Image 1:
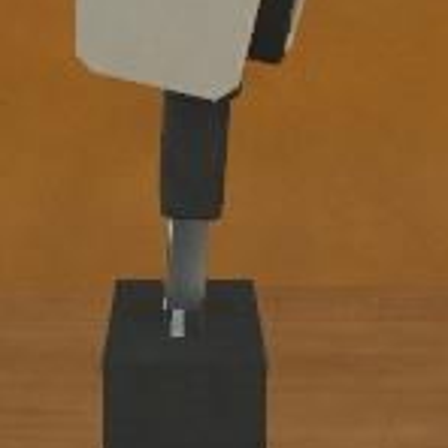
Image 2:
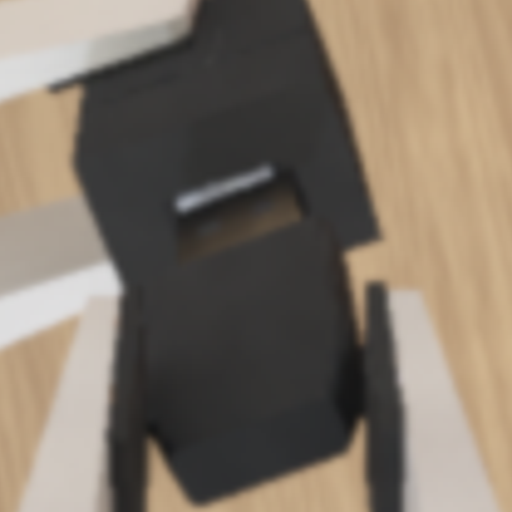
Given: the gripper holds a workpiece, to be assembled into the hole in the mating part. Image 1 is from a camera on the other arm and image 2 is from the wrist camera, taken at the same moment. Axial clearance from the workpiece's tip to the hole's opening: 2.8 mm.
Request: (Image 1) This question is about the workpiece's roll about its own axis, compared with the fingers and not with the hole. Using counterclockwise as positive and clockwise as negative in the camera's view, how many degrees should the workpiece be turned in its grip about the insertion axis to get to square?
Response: -21°
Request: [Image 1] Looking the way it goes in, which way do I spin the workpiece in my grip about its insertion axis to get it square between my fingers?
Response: Clockwise
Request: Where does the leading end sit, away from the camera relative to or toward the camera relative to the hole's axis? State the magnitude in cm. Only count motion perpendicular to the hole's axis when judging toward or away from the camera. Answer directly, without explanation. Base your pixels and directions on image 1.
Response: Away, 0.1 cm
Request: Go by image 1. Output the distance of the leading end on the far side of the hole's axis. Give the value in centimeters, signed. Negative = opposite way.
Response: +0.1
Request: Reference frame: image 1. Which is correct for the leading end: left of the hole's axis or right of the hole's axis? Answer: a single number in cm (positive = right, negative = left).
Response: 0.0
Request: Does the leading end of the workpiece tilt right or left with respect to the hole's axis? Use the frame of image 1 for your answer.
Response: Left
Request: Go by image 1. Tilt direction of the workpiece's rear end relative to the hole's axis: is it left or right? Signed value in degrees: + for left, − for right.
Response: -3
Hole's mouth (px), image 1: [184, 316]
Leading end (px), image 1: [182, 290]
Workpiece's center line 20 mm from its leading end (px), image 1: [192, 133]
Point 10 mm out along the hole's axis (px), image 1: [184, 238]
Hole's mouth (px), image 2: [228, 202]
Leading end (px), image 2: [242, 208]
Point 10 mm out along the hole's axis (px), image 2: [232, 249]
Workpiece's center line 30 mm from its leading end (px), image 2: [256, 397]
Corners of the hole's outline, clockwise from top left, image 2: [160, 202], [279, 160], [296, 202], [177, 245]
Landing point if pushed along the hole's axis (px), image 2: [241, 195]
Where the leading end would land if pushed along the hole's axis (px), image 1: [182, 312]
